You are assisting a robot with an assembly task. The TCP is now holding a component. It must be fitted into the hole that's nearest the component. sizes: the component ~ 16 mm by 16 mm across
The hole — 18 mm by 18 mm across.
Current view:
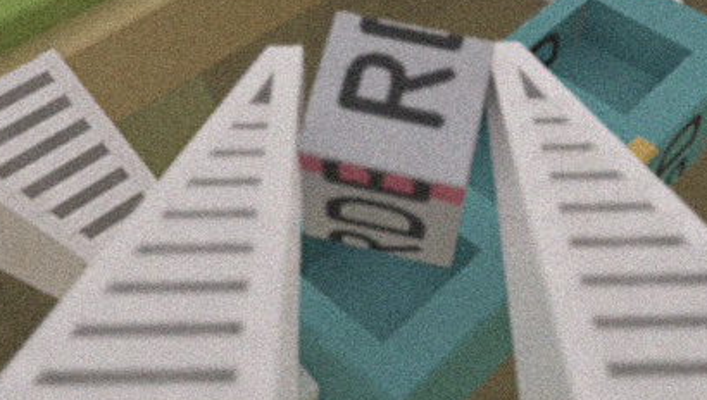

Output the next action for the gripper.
Tilt the component's tail end 14 degrees away from the camera, pivoting on its leading end. Twist it 30 degrees clockwise, as seen from its tail end. Shift the component 1 mm left and 1 mm away from the camera. Then guide it straight in.

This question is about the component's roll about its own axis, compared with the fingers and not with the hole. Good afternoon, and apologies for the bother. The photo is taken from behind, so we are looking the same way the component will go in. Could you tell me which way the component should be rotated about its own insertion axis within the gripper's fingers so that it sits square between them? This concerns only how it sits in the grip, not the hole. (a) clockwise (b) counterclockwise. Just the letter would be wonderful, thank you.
b

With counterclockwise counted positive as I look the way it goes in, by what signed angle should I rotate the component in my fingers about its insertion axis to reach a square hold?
15°

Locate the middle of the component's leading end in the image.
(393, 185)

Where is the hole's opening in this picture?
(378, 251)

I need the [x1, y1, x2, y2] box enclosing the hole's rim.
[274, 171, 482, 344]

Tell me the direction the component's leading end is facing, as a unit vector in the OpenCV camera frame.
[0.02, 0.53, 0.85]

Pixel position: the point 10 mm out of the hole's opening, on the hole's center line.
(380, 200)

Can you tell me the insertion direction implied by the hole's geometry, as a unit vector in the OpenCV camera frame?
[0.00, 0.72, 0.69]

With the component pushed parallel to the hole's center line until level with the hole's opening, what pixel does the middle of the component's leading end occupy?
(390, 260)

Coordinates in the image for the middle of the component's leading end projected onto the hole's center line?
(380, 175)
